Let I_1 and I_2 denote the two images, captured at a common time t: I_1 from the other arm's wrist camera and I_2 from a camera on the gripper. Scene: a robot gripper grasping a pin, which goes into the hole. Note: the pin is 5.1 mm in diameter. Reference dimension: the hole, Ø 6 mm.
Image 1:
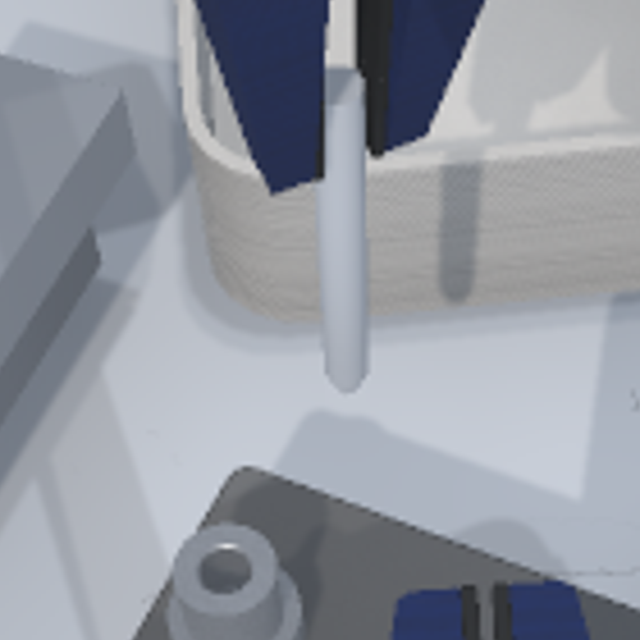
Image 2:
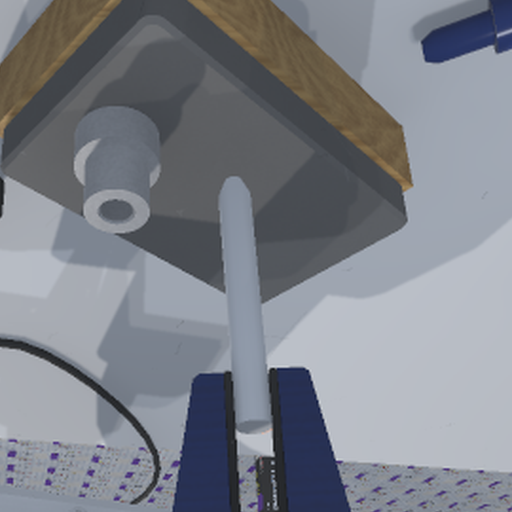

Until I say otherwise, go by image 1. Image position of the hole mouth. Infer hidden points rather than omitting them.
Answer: [224, 569]
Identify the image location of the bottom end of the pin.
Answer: [347, 384]
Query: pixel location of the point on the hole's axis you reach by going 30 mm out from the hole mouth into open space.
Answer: [189, 409]
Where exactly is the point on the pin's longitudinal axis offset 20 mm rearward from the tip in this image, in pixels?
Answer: [342, 262]
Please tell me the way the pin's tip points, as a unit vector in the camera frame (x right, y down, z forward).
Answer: [0.04, 0.43, 0.90]
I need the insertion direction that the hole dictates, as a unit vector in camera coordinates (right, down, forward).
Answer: [0.06, 0.42, 0.90]
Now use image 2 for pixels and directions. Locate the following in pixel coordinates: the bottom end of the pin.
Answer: [233, 182]
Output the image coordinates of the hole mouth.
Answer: [116, 212]
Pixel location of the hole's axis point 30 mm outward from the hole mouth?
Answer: [114, 357]
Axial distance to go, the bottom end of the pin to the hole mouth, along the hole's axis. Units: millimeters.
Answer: 6.7 mm
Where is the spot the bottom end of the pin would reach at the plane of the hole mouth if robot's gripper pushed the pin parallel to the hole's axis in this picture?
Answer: [231, 149]
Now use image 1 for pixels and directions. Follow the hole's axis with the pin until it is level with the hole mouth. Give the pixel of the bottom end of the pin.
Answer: [349, 419]
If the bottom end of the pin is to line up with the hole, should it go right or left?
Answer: Left
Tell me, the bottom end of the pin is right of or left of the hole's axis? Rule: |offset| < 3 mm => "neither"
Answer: Right
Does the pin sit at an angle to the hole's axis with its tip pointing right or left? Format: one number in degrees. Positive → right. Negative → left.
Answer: -1.0
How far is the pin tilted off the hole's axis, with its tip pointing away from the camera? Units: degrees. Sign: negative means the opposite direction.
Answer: -0.4
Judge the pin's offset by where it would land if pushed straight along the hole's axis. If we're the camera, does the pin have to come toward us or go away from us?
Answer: toward us
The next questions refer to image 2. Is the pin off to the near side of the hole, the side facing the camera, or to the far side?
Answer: near
